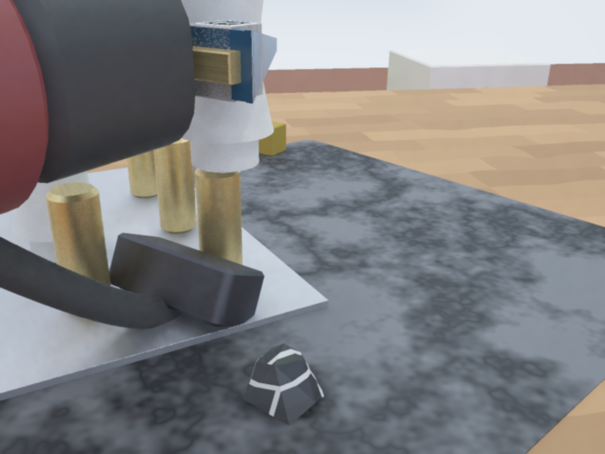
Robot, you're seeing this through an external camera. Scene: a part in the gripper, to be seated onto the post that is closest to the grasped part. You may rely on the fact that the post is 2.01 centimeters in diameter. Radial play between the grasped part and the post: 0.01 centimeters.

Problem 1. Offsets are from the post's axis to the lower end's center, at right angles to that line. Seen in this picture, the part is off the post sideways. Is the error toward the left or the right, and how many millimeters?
Toward the right, 4 mm
